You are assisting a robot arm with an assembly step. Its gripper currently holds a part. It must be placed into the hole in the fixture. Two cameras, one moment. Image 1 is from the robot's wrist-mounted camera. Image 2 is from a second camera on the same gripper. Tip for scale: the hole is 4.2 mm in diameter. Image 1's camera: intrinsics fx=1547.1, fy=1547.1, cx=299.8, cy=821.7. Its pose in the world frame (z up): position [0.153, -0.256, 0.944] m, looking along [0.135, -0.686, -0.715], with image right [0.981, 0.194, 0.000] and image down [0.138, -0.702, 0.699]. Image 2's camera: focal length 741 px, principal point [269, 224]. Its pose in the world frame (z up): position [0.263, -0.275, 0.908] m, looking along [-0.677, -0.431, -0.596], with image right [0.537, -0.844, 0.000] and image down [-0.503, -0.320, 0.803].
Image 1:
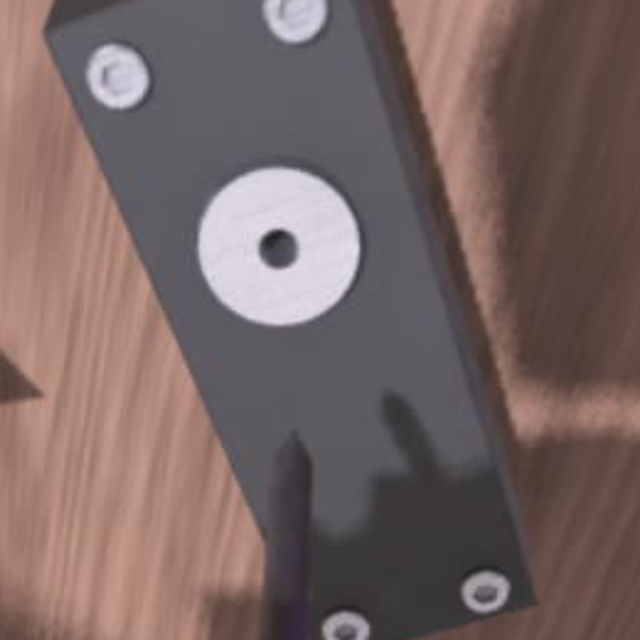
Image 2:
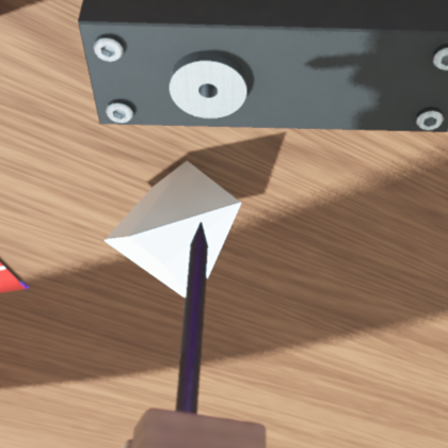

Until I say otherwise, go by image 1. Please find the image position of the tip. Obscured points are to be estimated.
[293, 432]
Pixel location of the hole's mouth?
[278, 249]
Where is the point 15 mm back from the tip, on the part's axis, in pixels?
[288, 532]
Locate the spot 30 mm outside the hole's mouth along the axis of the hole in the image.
[275, 398]
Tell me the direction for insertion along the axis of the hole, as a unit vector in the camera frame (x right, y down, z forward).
[0.00, -0.70, 0.72]
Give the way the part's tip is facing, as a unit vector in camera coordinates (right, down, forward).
[0.02, -0.70, 0.72]
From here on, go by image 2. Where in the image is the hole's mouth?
[208, 90]
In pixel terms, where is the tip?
[201, 222]
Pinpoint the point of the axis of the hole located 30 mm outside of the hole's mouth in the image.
[200, 202]
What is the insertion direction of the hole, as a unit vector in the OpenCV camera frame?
[0.00, -0.80, 0.60]
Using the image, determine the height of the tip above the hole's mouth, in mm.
36
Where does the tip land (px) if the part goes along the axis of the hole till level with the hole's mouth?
[210, 85]
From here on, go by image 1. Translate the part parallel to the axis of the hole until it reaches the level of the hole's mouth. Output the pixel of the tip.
[294, 249]
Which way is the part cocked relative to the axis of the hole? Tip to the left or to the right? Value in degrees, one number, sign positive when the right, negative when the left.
1
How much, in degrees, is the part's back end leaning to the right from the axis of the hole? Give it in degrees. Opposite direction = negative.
-1
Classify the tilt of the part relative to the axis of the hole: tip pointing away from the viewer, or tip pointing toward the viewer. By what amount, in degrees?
0 degrees
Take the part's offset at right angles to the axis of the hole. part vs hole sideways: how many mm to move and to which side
2 mm, left
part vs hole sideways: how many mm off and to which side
2 mm, right
